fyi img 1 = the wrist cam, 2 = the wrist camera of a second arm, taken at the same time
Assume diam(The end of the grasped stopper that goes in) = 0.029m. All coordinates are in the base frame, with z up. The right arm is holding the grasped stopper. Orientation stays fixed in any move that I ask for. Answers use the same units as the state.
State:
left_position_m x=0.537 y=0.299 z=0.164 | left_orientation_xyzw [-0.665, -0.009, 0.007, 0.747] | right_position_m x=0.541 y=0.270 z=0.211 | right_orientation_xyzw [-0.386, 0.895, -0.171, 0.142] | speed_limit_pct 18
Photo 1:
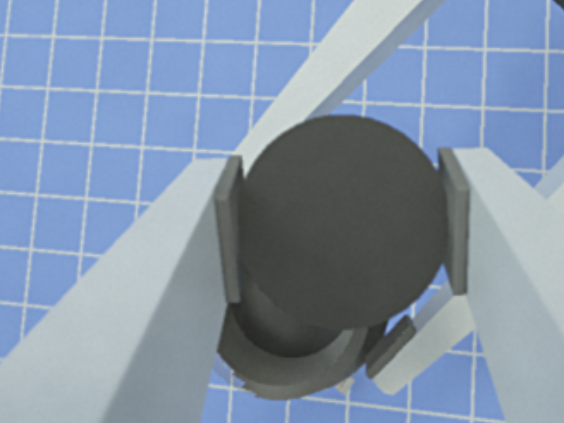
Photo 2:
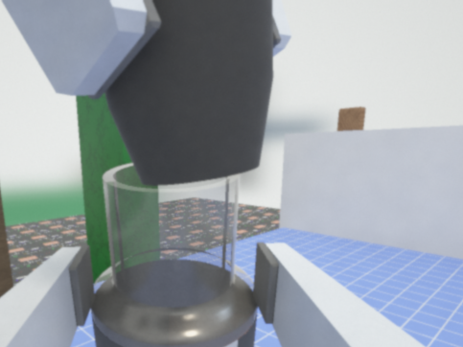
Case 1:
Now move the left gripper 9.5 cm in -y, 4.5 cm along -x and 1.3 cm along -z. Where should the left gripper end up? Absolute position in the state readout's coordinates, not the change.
x=0.492 y=0.204 z=0.151
